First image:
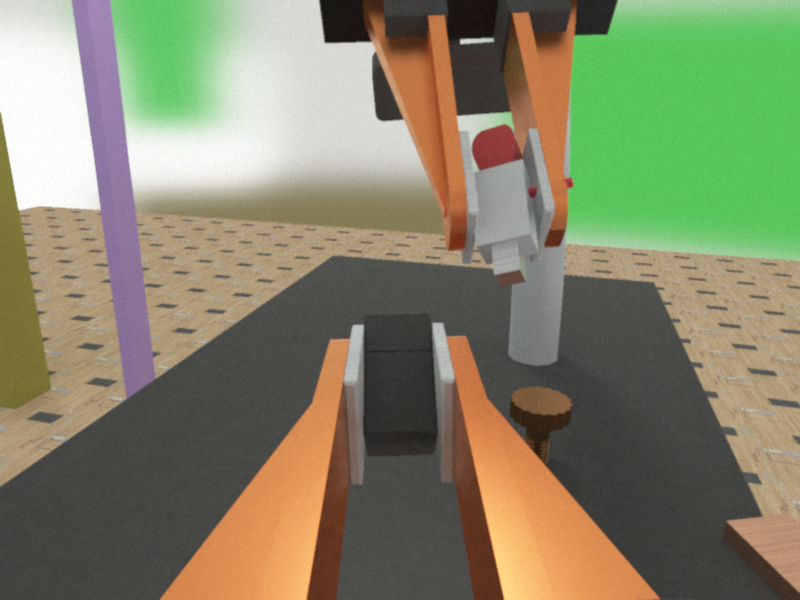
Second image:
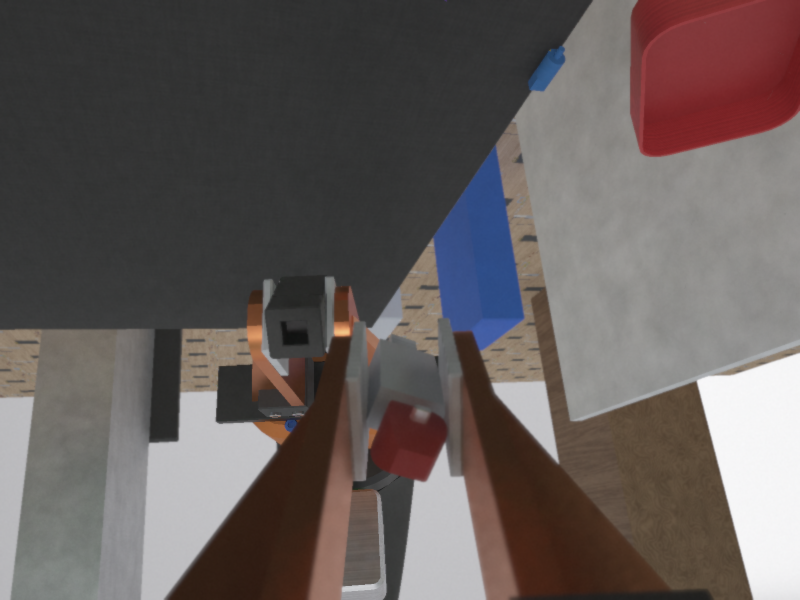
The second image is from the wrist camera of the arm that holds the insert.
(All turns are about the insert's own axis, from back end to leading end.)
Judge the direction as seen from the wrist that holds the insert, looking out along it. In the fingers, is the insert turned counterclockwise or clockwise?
Clockwise

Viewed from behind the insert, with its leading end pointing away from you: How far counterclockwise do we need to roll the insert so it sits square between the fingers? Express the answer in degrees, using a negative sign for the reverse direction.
23

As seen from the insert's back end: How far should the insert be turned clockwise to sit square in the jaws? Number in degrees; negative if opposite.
-23

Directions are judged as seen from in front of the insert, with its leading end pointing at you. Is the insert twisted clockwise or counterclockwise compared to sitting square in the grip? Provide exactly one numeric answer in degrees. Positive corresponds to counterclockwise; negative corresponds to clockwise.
23
